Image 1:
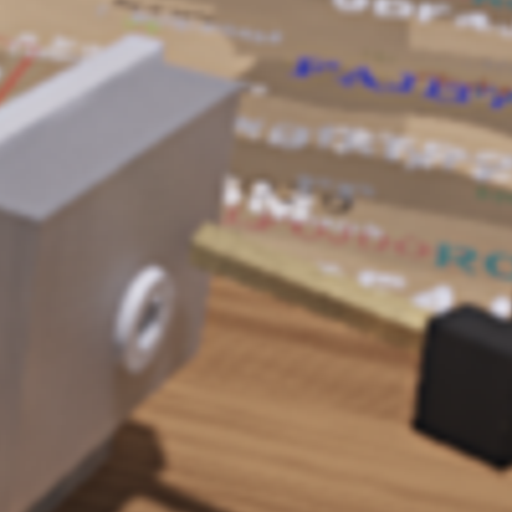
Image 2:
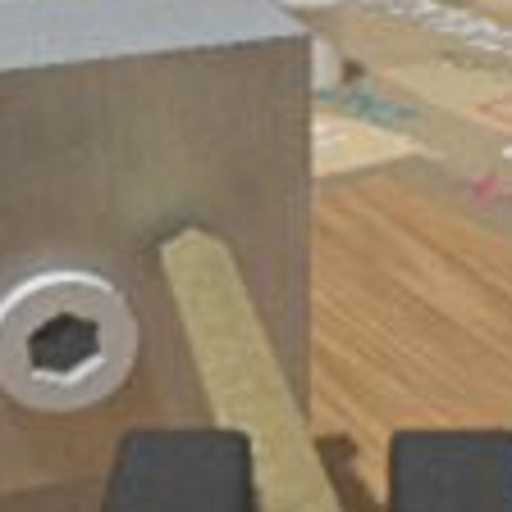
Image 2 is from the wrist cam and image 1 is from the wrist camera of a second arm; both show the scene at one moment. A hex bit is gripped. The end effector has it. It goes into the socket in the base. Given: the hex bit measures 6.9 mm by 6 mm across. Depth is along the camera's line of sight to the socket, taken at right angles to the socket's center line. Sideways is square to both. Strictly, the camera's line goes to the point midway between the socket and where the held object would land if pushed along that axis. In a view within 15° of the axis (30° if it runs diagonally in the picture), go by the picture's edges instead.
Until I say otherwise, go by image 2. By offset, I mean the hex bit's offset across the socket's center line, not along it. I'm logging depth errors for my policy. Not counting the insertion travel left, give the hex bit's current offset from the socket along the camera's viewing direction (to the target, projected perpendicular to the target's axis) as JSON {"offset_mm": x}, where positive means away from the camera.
{"offset_mm": -1.7}
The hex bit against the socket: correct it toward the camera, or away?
away
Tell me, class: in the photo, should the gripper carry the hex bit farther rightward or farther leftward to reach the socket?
It should carry it farther leftward.
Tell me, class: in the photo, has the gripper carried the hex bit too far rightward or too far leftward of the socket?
It has carried it too far rightward.
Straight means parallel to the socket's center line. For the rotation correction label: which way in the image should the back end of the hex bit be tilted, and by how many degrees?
Right, 7°
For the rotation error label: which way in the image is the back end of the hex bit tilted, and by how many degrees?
Left, 7°
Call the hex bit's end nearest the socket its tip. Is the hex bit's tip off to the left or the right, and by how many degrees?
The right, 7°
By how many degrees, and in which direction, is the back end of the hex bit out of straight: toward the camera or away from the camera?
3°, toward the camera
